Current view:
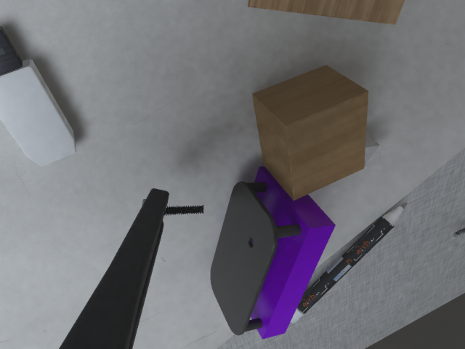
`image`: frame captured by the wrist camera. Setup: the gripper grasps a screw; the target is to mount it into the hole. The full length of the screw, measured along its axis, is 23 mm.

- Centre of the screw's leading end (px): [203, 209]
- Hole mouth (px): [250, 242]
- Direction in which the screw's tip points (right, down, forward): [0.99, -0.03, 0.10]
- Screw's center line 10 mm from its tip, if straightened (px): [179, 211]
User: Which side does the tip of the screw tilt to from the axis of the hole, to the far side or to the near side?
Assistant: Near side
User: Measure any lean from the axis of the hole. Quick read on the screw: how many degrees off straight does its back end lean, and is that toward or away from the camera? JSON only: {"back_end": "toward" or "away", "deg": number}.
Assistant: {"back_end": "away", "deg": 21}
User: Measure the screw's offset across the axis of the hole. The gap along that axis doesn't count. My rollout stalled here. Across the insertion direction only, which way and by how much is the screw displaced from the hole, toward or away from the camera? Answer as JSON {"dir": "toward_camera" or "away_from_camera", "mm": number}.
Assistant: {"dir": "toward_camera", "mm": 14.7}
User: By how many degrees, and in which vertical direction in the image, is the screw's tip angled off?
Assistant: 4° down
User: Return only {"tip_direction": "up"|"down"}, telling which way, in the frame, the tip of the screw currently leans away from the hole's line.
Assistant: {"tip_direction": "down"}
